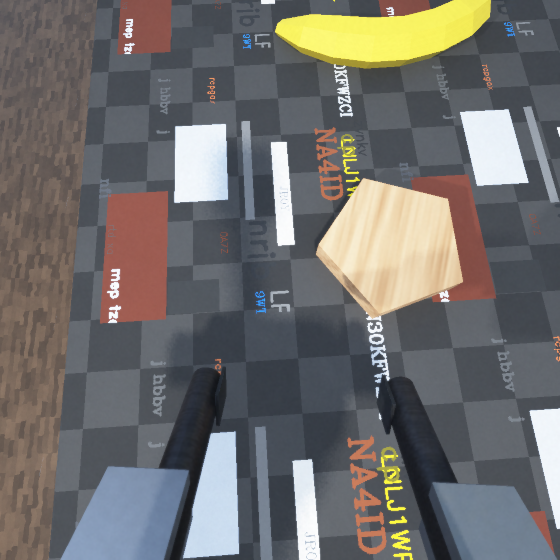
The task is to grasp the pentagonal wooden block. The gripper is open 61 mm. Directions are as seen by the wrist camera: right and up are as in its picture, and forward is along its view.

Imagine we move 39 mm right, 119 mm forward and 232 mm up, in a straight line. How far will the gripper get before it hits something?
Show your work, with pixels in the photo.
Path of the gripper's tip: (302, 384) to (347, 14)
Height above the table: 68 mm to 17 mm
After 231 mm, a finger hits the banana at (390, 34).
Answer: About 231 mm
